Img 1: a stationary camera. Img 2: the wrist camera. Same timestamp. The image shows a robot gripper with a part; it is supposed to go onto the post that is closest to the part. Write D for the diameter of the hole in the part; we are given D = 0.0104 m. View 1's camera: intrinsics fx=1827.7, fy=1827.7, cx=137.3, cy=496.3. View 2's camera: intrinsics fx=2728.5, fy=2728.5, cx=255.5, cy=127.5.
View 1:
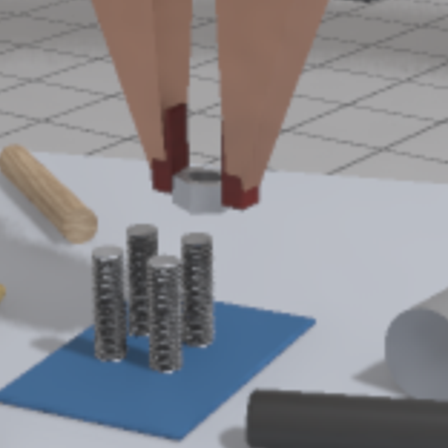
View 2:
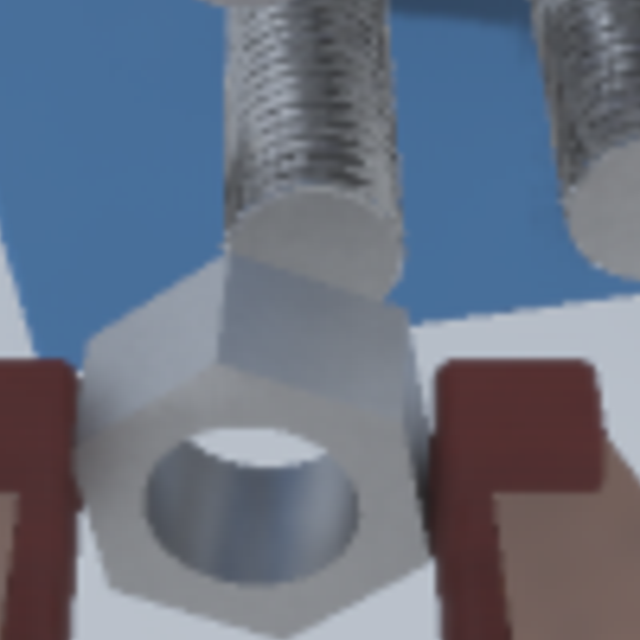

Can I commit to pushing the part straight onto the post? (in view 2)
No. Swing the part's back end 4° right, pivoting on its leading end. Shift the part 2.8 mm right. Then push it straight on.

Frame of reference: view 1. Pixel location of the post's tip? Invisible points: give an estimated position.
x=196, y=237

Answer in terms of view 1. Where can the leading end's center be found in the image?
x=203, y=204

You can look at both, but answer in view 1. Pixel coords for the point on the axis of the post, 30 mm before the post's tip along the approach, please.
x=195, y=138

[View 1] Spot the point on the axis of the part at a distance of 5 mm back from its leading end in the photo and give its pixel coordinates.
x=204, y=188

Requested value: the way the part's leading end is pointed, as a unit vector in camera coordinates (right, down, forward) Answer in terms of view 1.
[-0.04, 0.87, 0.49]

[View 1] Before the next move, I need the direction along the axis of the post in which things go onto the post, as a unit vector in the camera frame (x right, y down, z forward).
[0.02, 0.88, 0.47]

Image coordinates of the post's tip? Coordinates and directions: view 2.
x=314, y=260

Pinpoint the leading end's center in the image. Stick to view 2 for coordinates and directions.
x=262, y=390

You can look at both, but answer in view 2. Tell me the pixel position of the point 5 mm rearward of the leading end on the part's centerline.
x=256, y=458

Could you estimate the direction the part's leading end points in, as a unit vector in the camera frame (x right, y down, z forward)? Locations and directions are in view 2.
[0.07, -0.59, 0.81]

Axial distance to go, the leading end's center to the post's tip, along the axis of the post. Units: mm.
10.8 mm

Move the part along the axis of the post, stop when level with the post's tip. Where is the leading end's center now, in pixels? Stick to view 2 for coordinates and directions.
x=262, y=259

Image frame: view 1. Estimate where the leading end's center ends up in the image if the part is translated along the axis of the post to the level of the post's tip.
x=204, y=239

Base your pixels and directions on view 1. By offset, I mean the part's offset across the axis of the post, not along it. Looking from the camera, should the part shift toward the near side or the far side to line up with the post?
Far side

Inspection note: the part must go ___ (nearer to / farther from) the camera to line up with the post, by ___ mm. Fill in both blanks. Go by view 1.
Farther from, 1.7 mm
